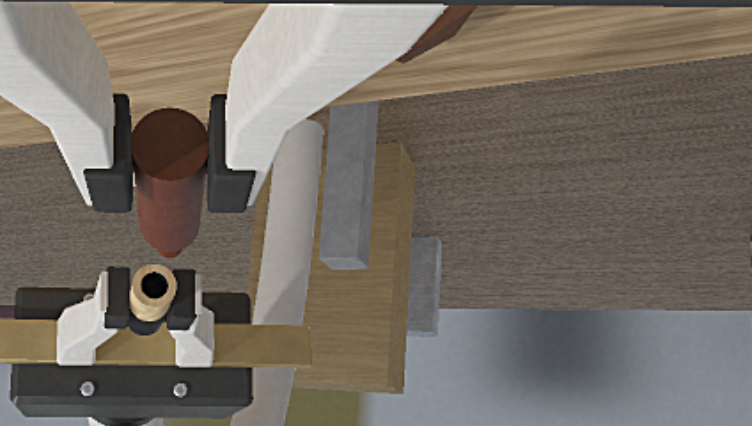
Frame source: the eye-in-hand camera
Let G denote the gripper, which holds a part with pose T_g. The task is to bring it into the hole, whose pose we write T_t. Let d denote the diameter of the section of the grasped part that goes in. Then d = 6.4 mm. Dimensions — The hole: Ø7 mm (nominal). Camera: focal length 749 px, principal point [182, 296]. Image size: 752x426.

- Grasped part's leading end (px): [169, 245]
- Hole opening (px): [154, 285]
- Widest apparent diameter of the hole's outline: 27 px
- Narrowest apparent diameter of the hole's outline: 26 px
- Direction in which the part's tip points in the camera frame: [-0.02, 0.24, 0.97]
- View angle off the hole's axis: 16°
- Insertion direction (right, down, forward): [-0.12, 0.25, 0.96]
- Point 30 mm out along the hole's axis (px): [165, 249]
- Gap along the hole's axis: 22.4 mm
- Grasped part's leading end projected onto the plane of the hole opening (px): [160, 272]
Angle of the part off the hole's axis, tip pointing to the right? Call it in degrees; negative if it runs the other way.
+5
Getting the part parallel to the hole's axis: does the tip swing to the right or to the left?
Left
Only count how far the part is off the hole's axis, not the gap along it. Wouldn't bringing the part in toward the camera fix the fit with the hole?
Yes
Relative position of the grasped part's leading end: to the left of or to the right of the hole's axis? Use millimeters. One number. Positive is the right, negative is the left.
+0.6
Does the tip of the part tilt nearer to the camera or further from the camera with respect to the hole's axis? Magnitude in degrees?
2° further
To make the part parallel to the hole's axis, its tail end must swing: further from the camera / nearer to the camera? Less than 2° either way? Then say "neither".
Further
